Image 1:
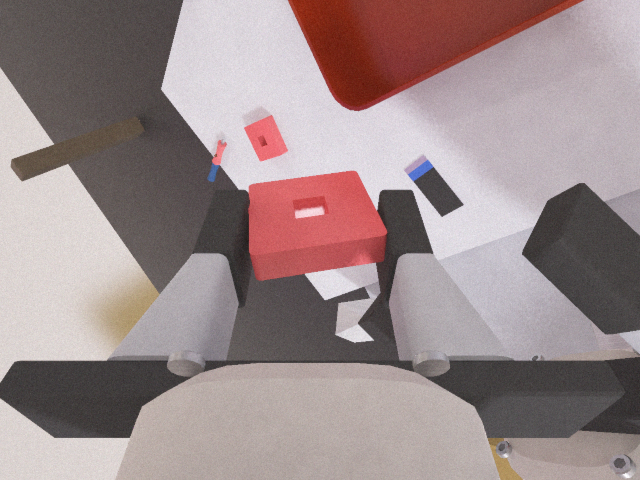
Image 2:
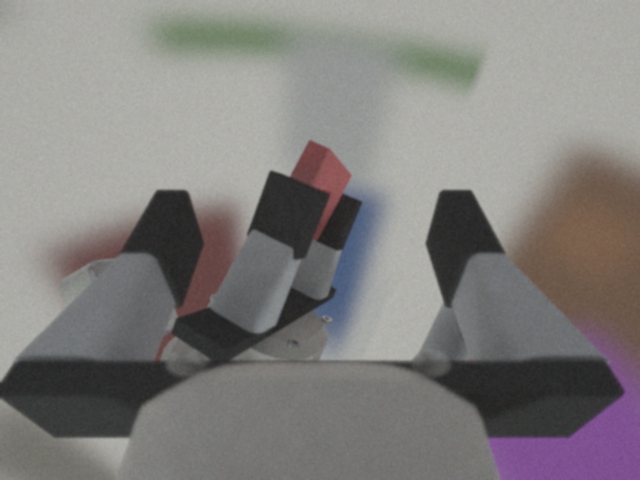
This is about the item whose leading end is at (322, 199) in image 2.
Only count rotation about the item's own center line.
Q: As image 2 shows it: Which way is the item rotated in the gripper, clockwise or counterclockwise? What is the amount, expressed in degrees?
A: Clockwise, 9.2°

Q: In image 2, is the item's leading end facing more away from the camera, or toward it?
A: Toward
